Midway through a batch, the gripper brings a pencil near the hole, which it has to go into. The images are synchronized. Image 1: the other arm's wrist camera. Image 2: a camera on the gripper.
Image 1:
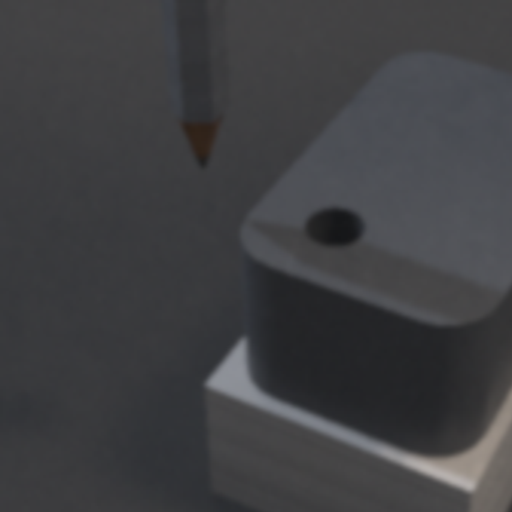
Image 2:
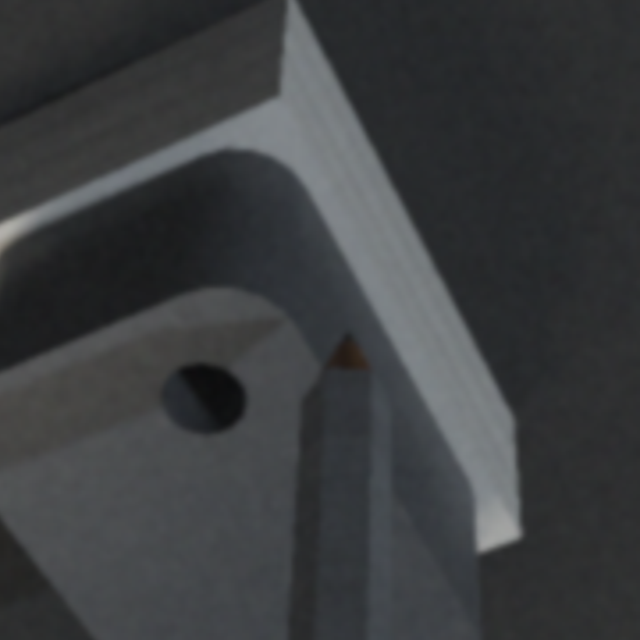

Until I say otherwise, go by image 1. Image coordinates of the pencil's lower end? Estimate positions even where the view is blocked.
[203, 166]
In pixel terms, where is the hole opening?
[335, 227]
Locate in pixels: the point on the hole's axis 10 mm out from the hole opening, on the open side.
[335, 172]
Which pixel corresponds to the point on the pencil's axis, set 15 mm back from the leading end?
[197, 79]
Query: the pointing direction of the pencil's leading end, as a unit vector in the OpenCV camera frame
[-0.05, 0.80, 0.60]
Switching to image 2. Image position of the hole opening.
[204, 399]
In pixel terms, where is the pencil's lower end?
[348, 336]
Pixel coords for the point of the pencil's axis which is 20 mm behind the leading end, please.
[344, 467]
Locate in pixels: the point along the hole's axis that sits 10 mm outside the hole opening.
[197, 460]
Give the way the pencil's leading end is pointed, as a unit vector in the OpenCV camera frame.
[0.03, -0.73, 0.69]
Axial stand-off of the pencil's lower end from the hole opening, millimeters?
7.3 mm
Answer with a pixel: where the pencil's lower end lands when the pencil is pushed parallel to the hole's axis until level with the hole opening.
[350, 293]
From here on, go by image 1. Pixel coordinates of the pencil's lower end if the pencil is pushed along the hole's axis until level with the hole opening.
[205, 206]
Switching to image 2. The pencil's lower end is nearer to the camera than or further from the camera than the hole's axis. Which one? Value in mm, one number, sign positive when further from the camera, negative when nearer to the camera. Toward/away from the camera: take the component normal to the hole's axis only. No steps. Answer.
-13.8
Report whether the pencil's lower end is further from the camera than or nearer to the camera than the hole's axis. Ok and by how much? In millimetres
13.8 mm nearer
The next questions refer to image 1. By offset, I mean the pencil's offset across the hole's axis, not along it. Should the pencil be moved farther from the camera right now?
No
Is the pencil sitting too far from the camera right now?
Yes
